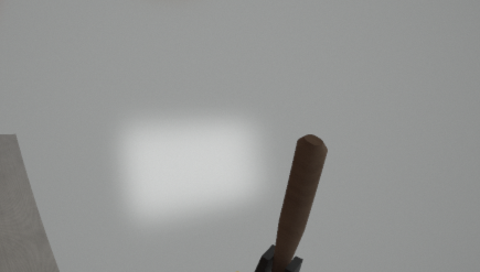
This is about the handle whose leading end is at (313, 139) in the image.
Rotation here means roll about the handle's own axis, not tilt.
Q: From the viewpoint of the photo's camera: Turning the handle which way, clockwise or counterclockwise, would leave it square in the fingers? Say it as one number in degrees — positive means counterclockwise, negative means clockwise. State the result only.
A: 14

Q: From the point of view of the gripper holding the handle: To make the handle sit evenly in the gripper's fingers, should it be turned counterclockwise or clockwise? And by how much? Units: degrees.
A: 14° clockwise

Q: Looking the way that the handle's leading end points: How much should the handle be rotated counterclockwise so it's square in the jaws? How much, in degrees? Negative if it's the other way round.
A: -14
